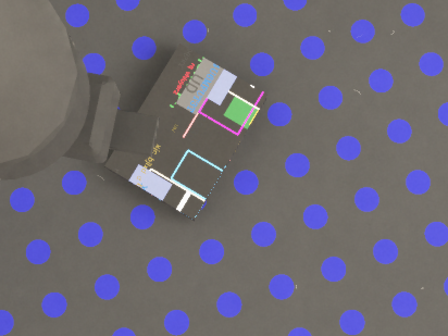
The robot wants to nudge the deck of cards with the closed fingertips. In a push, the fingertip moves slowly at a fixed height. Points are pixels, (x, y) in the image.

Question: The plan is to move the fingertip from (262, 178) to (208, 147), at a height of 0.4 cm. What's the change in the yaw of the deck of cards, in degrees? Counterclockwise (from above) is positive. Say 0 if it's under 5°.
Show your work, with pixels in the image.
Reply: In the image, it goes mostly left.
The center of mass is at (186, 132).
The push's line passes through the center of mass.
Pushing left, through the center of mass, slides it with almost no turn.
Answer: 0
